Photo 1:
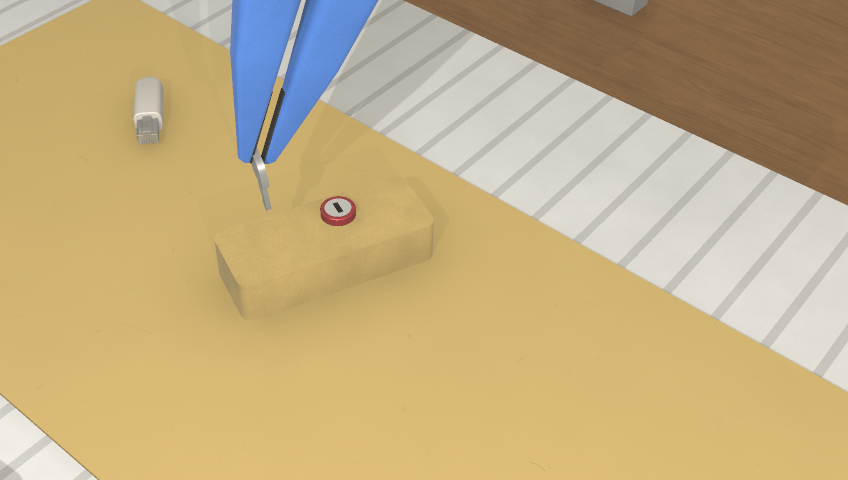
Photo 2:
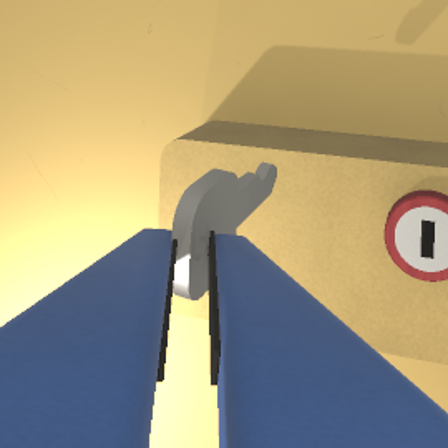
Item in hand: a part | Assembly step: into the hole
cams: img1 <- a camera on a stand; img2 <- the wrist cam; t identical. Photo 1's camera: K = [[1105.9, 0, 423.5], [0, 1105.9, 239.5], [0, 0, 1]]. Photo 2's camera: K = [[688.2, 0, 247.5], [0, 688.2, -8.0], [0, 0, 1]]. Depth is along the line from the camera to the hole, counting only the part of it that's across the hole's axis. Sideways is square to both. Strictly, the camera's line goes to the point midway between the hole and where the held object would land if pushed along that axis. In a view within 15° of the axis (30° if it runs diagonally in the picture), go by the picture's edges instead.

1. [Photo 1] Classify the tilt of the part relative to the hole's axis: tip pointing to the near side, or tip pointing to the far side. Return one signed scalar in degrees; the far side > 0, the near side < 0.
7
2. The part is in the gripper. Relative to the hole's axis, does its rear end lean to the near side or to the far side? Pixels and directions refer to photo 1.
near side
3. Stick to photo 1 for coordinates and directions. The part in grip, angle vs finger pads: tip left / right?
right
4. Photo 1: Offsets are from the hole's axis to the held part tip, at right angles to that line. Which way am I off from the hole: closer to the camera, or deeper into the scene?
Closer to the camera.
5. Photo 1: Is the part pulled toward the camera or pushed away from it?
pulled
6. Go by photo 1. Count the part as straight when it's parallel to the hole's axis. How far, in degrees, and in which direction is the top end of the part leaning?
4° to the left
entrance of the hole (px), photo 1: (337, 207)
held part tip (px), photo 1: (267, 208)
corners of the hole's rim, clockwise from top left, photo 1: (332, 203), (337, 202), (343, 211), (338, 213)
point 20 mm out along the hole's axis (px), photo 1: (336, 177)
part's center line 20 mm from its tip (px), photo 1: (261, 182)
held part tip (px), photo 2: (271, 171)
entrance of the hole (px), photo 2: (427, 239)
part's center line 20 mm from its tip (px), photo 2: (233, 206)
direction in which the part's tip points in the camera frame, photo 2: [0.39, -0.10, 0.91]
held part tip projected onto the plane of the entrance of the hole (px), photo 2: (275, 167)
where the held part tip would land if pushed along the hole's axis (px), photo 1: (268, 213)
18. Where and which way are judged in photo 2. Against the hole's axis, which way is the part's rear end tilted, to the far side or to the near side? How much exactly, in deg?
7 deg to the far side
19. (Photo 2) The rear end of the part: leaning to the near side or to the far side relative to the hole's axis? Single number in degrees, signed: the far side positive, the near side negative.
7
